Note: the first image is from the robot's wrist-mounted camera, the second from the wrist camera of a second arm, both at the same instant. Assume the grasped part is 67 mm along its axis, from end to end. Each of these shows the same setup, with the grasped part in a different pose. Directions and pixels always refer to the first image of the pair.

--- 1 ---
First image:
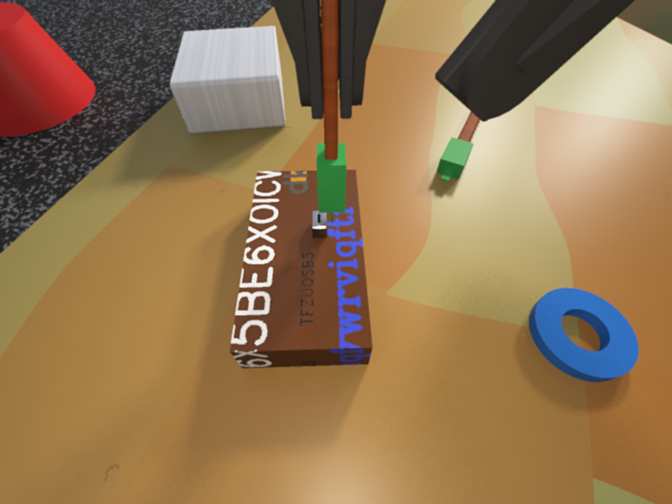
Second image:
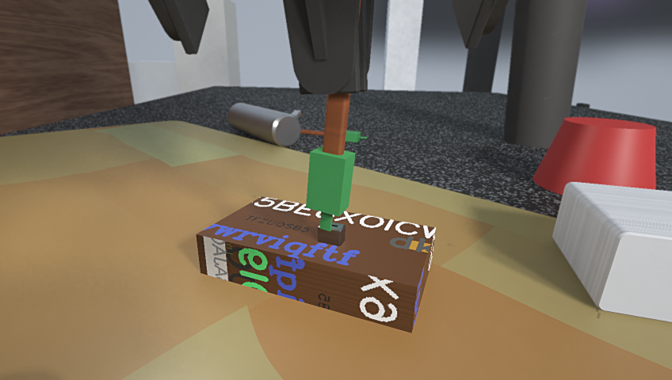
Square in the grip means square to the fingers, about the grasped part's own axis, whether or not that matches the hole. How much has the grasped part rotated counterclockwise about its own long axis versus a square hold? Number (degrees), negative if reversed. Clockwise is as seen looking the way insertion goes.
0.1
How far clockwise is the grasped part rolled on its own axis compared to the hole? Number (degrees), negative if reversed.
0.6
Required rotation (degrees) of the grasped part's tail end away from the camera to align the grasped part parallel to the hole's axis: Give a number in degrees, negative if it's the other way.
-4.7
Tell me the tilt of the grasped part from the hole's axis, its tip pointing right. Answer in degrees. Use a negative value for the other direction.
-0.5

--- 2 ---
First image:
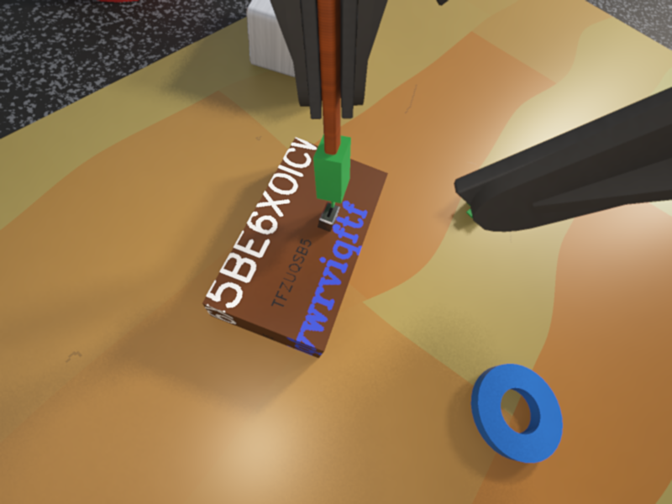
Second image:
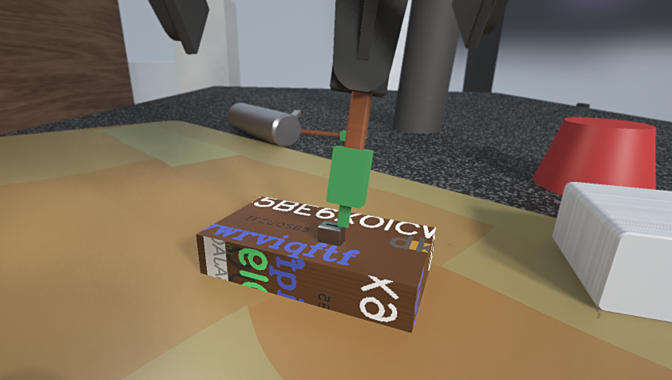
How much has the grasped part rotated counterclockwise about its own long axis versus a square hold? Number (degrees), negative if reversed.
-16.8
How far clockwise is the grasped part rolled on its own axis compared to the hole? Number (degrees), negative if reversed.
-3.4
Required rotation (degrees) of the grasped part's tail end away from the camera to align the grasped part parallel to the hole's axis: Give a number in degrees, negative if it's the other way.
-3.9
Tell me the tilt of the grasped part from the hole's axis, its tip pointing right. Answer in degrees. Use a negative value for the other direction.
10.5
